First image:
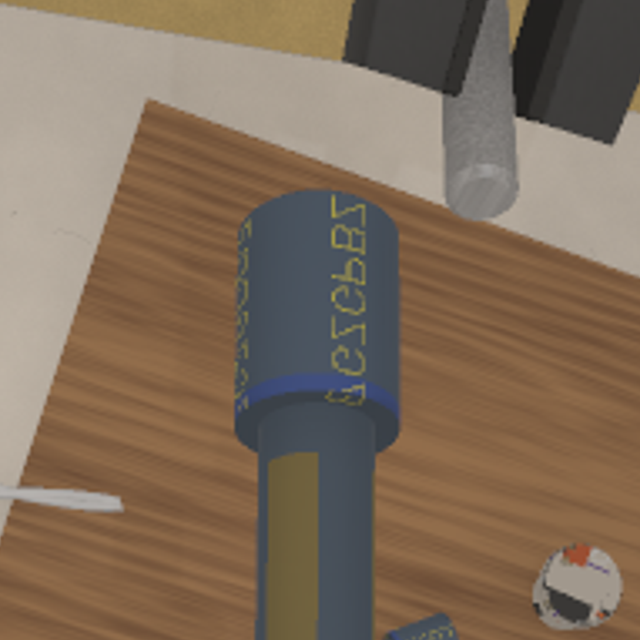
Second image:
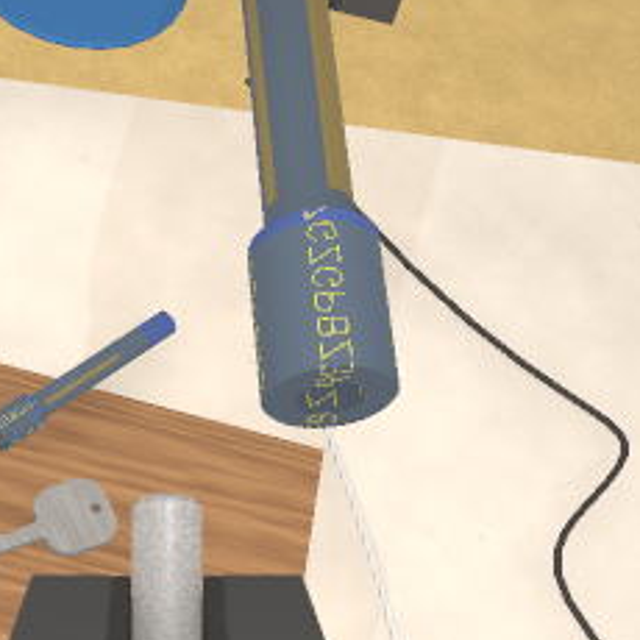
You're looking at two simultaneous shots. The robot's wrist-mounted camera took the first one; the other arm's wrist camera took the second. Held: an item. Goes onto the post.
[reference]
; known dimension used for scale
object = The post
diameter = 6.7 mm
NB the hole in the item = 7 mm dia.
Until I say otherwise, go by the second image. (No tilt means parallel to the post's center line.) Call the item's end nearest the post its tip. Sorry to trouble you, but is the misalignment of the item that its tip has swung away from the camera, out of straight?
No
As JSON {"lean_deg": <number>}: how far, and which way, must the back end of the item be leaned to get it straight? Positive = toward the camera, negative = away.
{"lean_deg": 8}
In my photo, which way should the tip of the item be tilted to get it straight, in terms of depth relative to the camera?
Away from the camera
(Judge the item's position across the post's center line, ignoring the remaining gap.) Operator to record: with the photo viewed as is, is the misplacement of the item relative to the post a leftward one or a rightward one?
Rightward
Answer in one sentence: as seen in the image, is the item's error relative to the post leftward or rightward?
Its error is rightward.
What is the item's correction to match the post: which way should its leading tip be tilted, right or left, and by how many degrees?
Left, 4 degrees
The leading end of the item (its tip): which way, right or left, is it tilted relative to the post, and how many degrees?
Right, 4°
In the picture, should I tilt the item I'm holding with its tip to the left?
Yes
